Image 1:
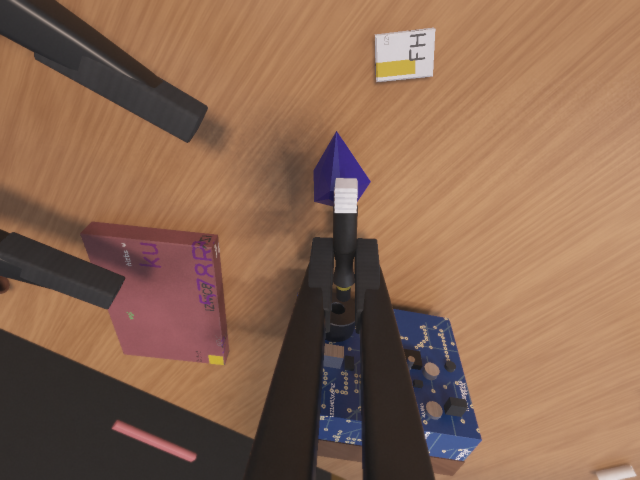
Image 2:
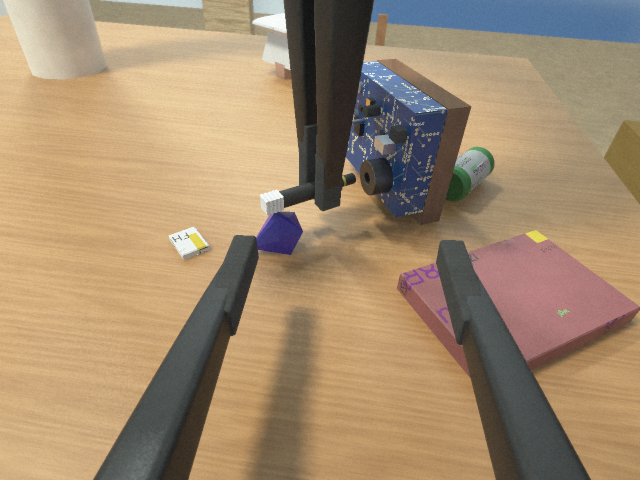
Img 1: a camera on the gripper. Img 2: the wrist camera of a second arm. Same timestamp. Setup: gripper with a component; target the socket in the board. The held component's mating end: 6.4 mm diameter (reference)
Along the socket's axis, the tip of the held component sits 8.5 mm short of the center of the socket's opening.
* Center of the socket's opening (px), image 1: [337, 308]
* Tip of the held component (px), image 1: [343, 297]
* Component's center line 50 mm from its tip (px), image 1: [345, 200]
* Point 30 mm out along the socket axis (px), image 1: [351, 259]
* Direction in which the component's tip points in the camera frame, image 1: [0.02, 0.81, 0.58]
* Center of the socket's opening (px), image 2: [366, 178]
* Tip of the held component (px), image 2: [353, 178]
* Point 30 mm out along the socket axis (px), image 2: [319, 185]
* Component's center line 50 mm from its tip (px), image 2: [275, 201]
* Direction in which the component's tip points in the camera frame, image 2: [0.86, -0.31, 0.41]
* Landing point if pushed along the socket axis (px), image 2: [366, 176]
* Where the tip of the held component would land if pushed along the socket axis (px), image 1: [339, 309]
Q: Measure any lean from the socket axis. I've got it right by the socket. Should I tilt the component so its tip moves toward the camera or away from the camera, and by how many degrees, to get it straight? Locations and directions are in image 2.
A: Tip toward the camera, 9°
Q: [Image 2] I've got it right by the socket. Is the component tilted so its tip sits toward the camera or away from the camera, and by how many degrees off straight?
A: Tip away from the camera, 9°
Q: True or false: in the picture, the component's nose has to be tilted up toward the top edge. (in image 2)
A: False
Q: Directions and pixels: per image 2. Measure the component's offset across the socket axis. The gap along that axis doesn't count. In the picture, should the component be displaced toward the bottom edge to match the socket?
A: Yes
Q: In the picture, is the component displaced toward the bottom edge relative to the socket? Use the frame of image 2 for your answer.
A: No
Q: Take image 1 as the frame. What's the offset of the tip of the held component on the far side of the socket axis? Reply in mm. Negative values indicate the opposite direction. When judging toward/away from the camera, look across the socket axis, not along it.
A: -0.6
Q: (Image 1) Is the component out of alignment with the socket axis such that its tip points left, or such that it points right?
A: Right
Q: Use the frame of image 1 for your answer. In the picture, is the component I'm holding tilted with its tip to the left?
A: No
